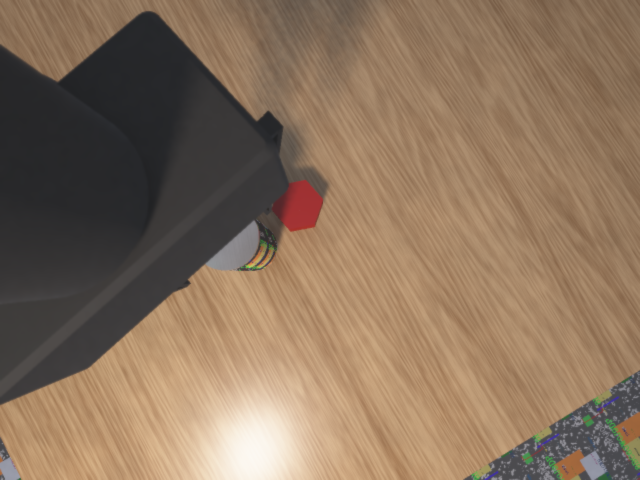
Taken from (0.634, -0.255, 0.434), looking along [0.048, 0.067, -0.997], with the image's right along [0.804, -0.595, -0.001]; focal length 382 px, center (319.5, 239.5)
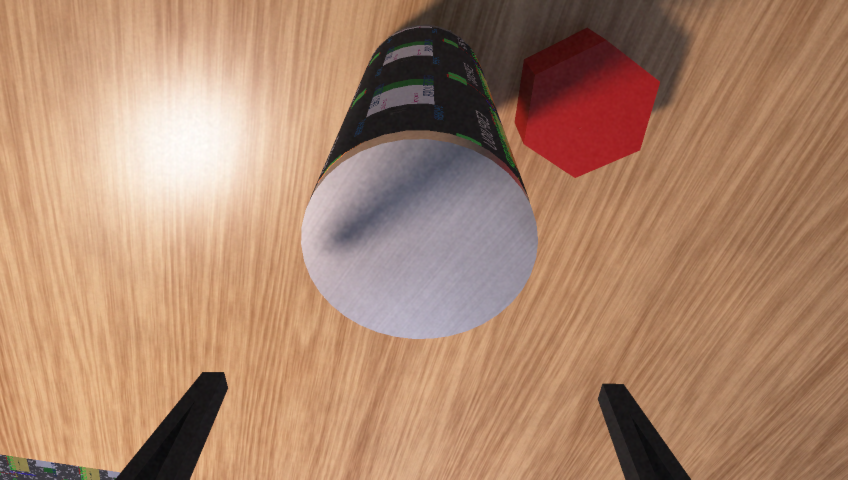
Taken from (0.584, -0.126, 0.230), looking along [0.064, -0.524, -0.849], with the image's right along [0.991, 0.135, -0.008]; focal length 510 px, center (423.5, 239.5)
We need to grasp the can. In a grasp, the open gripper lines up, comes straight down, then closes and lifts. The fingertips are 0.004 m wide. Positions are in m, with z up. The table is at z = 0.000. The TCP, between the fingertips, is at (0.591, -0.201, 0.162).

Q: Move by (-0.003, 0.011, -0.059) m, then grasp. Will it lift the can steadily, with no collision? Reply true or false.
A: true
